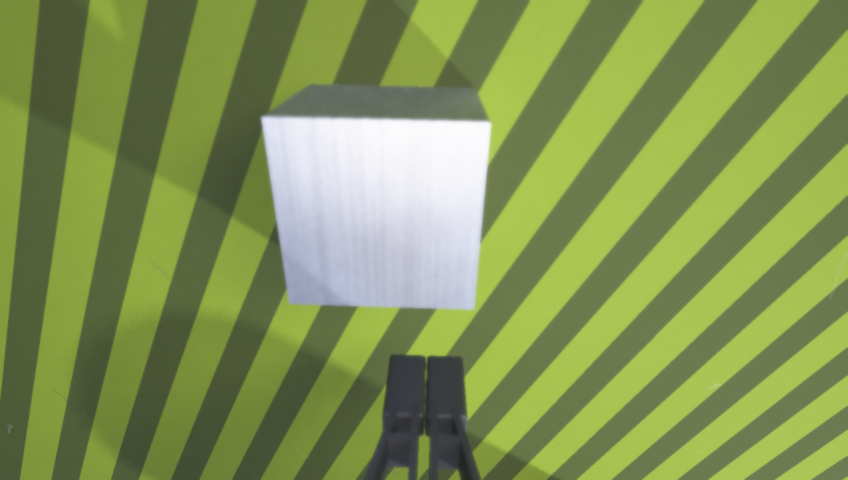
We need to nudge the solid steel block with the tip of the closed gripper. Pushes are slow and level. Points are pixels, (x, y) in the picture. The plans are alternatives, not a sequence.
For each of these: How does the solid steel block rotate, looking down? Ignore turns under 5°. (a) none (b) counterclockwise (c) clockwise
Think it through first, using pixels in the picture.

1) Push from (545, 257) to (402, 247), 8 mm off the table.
Center of mass: (387, 190)
Looking along the push, its line passes 19 mm left of the center of mass.
Pushing on the left turns it clockwise.
Answer: c

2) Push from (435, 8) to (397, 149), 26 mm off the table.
Center of mass: (387, 190)
The line of the push goes through the center of mass.
That leaves almost no lever to turn it.
Answer: a

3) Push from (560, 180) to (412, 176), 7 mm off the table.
Center of mass: (387, 190)
The line of the push goes through the center of mass.
That leaves almost no lever to turn it.
Answer: a
